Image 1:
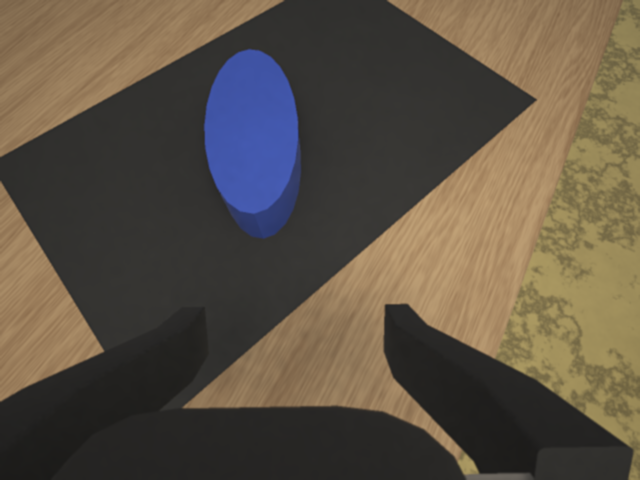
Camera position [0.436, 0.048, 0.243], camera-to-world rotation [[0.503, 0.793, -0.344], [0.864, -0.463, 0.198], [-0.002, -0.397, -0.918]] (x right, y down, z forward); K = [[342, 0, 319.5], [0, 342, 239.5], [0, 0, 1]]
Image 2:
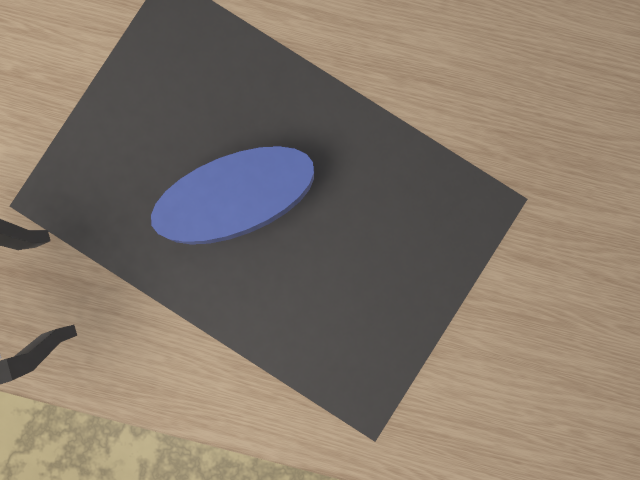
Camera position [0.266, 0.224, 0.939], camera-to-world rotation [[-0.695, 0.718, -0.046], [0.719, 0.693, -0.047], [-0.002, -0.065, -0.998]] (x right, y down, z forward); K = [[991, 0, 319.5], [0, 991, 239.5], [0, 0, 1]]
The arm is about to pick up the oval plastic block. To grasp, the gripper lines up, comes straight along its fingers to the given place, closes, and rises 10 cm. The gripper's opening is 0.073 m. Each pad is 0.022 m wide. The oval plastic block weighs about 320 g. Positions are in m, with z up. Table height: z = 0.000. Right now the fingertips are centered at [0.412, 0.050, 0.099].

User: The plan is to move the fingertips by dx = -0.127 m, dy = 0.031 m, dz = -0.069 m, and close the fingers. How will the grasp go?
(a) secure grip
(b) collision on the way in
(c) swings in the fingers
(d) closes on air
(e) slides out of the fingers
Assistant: a
